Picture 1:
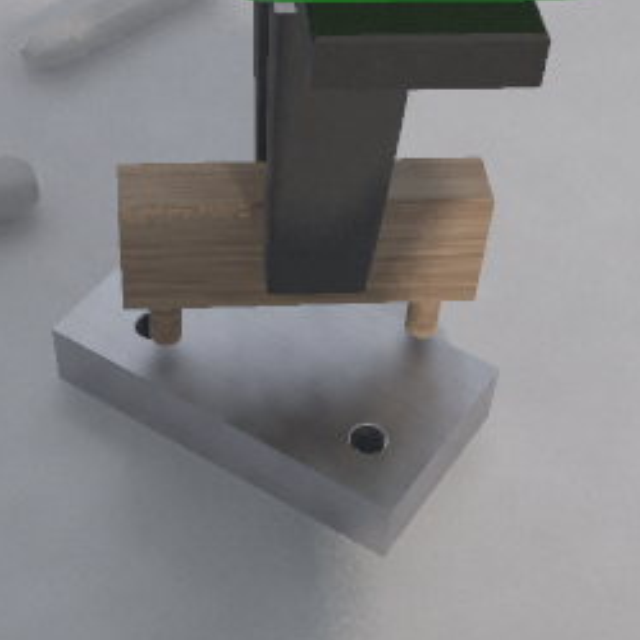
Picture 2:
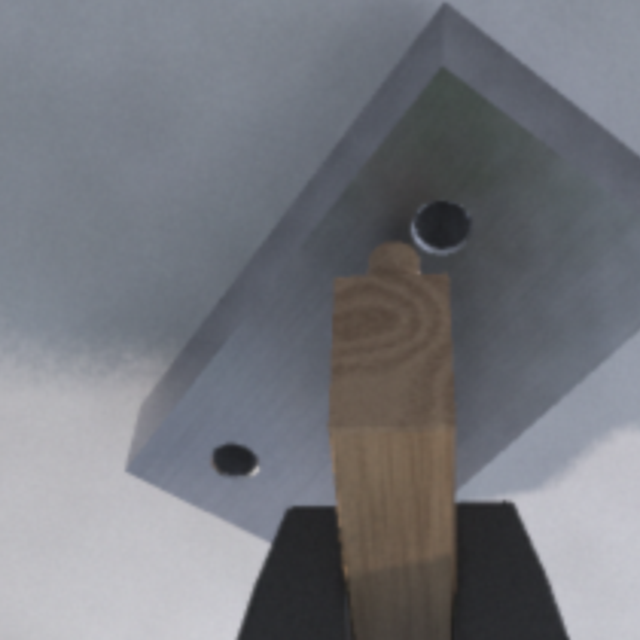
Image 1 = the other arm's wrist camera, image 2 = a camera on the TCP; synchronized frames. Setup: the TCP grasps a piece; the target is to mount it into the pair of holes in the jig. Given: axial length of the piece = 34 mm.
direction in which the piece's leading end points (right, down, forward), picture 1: [-0.04, 0.67, 0.74]
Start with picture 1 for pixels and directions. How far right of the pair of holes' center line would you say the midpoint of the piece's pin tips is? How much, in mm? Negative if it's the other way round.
6.1
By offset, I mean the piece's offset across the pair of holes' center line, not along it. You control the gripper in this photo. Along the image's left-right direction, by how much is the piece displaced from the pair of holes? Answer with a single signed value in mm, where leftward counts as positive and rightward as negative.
-6.1 mm
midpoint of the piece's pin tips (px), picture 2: (400, 413)
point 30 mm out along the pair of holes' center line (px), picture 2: (306, 540)
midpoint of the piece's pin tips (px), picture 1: (294, 332)
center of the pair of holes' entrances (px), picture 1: (257, 379)
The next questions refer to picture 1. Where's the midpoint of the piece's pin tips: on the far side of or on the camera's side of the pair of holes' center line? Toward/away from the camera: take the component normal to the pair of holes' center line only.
far side
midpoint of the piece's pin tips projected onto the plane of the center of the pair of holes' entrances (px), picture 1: (293, 341)
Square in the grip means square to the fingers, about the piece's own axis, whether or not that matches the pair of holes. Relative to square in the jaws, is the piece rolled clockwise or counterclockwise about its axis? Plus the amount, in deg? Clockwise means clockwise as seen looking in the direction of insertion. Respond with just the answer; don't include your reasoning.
0°
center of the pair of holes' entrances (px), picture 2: (327, 357)
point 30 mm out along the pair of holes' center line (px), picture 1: (260, 255)
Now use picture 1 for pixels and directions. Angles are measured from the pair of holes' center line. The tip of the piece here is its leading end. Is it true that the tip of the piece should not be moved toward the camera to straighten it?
Yes
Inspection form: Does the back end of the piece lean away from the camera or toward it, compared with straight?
The back end leans 3° away from the camera.
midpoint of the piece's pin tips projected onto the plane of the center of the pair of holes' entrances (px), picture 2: (401, 402)
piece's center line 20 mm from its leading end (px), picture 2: (401, 533)
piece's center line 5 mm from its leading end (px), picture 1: (295, 312)
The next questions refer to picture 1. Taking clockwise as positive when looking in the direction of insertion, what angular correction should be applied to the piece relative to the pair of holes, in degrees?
38°
